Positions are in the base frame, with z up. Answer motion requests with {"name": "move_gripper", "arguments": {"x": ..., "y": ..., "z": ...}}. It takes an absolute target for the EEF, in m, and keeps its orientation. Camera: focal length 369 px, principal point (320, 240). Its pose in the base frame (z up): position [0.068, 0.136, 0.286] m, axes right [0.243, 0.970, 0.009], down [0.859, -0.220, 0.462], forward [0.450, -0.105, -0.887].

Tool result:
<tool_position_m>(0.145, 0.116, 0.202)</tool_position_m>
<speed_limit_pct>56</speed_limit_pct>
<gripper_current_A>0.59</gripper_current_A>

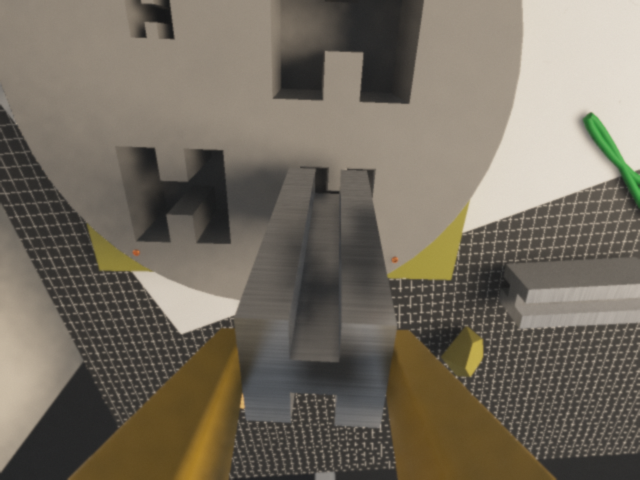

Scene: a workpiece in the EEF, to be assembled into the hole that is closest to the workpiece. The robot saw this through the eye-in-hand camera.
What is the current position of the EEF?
(0.145, 0.116, 0.202)

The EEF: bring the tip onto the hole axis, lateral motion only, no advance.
{"name": "move_gripper", "arguments": {"x": 0.152, "y": 0.120, "z": 0.202}}

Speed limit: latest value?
56%
